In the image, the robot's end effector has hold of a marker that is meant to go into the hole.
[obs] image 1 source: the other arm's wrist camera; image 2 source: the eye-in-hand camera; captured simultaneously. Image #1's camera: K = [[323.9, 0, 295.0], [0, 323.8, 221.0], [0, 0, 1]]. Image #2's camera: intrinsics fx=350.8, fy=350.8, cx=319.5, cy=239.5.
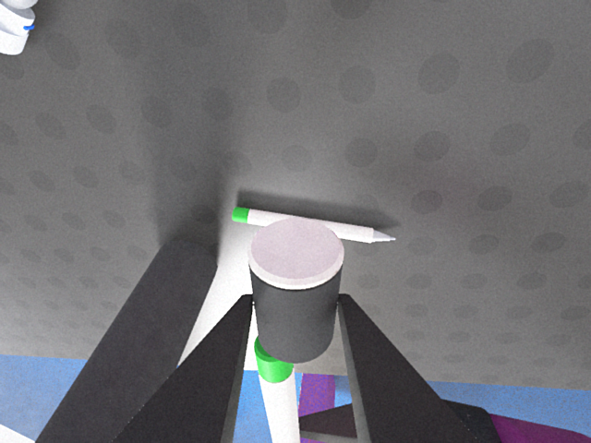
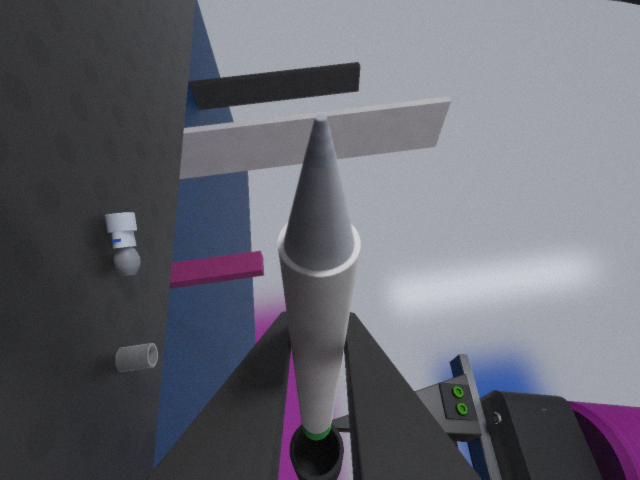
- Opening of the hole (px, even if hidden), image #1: x=295, y=326
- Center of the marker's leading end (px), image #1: x=272, y=342
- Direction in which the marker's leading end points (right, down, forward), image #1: [-0.04, -0.80, -0.60]
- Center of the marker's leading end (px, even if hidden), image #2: x=316, y=424
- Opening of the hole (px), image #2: x=316, y=448
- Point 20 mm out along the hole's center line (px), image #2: x=315, y=436
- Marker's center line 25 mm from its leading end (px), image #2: x=316, y=408
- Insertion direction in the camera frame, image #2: [0.02, 0.66, 0.75]
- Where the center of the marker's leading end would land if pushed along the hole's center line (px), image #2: x=316, y=429
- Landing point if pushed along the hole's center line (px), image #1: x=271, y=326
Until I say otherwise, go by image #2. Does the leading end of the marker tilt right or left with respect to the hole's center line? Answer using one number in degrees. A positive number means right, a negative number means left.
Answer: -1.6
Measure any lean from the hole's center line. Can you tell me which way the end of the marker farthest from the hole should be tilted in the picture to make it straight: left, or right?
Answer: Left
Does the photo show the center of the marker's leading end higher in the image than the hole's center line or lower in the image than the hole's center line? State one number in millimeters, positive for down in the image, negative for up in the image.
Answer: -7.1
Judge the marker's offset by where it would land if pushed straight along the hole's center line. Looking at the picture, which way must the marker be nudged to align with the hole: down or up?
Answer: Down
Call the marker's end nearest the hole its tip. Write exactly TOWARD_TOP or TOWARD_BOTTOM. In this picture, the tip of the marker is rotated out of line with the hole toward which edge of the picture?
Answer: TOWARD_TOP
